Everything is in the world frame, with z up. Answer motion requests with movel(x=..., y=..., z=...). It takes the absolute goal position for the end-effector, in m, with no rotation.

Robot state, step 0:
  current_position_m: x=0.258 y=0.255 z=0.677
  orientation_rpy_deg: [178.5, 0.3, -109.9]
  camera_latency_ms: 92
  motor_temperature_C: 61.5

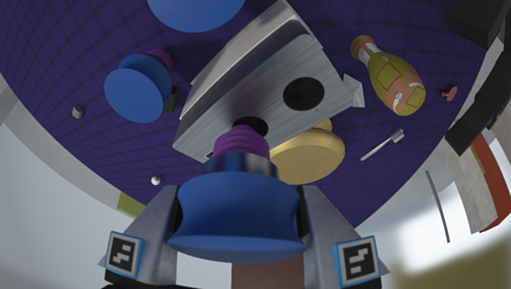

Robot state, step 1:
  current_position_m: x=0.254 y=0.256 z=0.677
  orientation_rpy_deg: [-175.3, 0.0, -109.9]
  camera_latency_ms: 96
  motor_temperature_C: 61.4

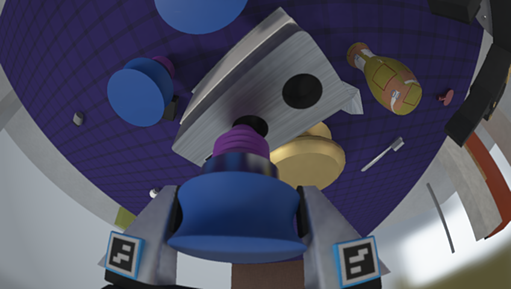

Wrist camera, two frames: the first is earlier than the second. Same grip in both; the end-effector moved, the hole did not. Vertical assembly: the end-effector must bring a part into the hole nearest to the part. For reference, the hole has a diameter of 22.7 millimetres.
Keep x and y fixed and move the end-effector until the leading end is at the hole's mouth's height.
movel(x=0.254, y=0.256, z=0.674)
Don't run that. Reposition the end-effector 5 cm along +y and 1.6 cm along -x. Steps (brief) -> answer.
Now at x=0.254 y=0.256 z=0.677
Move by x=-0.016 y=0.050 z=0.000
x: 0.254 - 0.016 = 0.238
y: 0.256 + 0.050 = 0.306
z: 0.677 + 0.000 = 0.677
So: movel(x=0.238, y=0.306, z=0.677)
